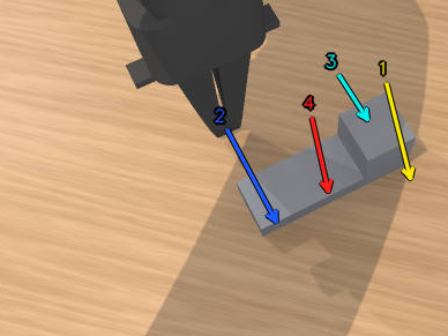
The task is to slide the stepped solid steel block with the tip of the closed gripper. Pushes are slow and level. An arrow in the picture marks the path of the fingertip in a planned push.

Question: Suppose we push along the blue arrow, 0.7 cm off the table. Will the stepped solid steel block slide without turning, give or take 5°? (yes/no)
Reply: no
